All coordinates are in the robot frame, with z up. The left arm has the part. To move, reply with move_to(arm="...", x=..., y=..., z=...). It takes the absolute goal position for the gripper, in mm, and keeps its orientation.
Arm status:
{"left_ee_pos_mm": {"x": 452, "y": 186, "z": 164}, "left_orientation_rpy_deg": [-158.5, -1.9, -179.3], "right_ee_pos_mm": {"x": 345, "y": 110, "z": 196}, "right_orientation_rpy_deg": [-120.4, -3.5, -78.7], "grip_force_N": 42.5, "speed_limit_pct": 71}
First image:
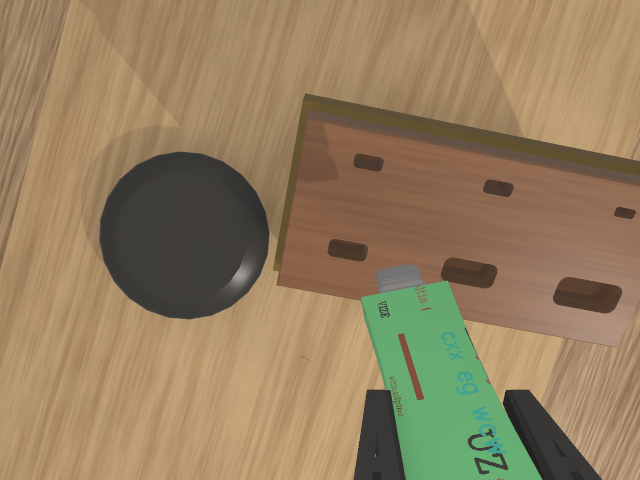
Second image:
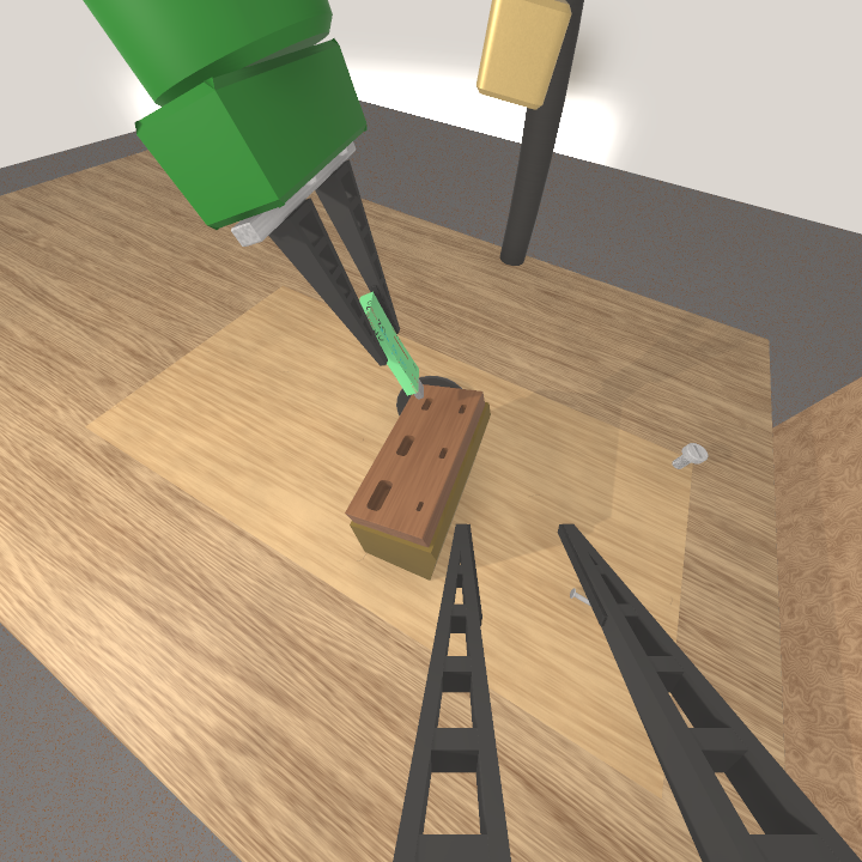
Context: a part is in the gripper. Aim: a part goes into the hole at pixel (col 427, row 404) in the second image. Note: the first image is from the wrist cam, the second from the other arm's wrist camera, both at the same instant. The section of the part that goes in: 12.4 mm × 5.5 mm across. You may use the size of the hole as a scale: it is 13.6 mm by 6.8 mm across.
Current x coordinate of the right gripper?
345
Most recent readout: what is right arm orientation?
[-120.4, -3.5, -78.7]
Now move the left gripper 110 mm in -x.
move_to(arm="left", x=342, y=186, z=164)
